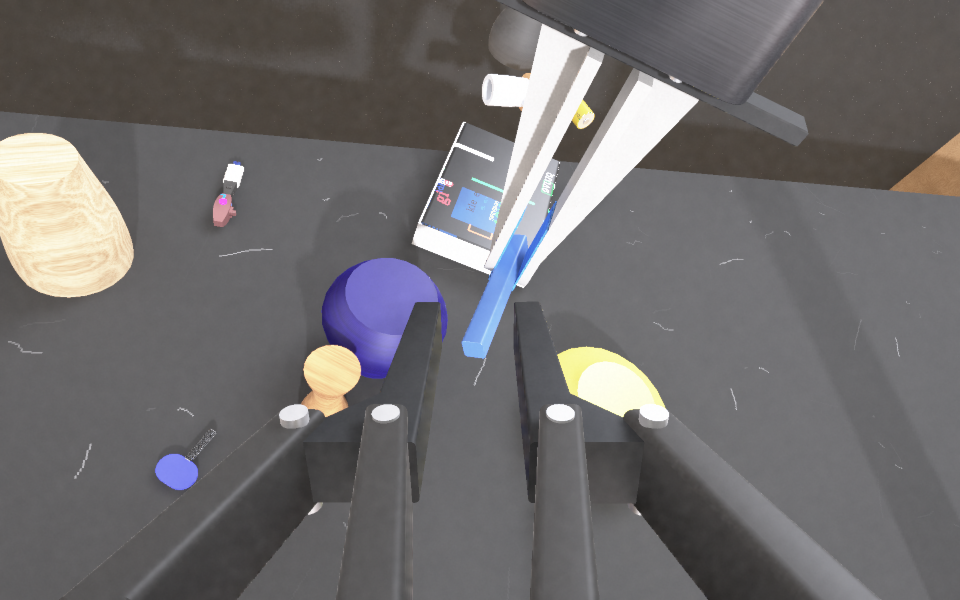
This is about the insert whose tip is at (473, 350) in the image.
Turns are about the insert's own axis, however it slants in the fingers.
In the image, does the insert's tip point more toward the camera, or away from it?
toward

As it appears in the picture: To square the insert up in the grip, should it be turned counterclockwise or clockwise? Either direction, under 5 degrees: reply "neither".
clockwise
